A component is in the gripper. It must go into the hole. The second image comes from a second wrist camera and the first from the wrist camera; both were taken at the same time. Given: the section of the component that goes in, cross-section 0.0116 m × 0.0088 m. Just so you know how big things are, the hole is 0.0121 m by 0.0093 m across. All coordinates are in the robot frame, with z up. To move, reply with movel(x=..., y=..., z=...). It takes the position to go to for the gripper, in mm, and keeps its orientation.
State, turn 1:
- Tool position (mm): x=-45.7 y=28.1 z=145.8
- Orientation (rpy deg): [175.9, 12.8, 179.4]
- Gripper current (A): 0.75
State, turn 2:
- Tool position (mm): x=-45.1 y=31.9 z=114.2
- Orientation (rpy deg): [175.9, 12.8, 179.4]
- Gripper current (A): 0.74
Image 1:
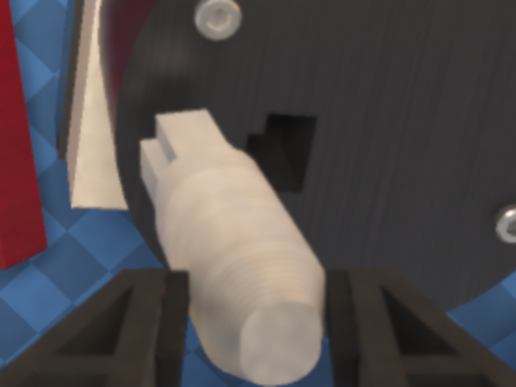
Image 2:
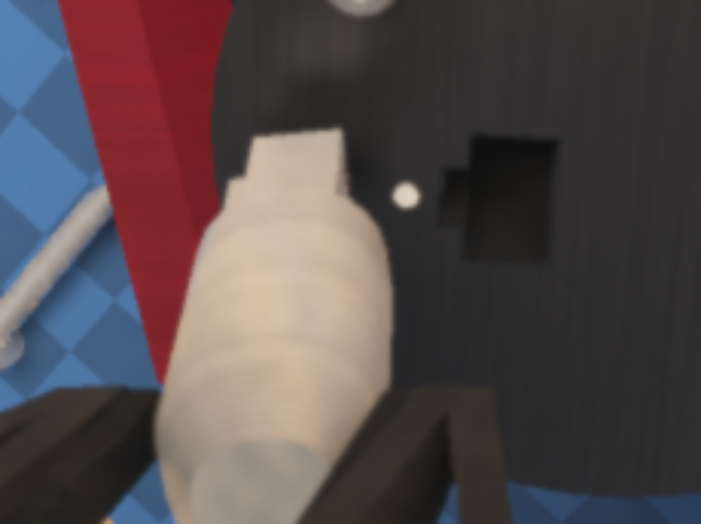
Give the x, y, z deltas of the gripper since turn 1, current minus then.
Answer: x=0.6 y=3.8 z=-31.6

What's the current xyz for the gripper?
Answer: x=-45.1 y=31.9 z=114.2
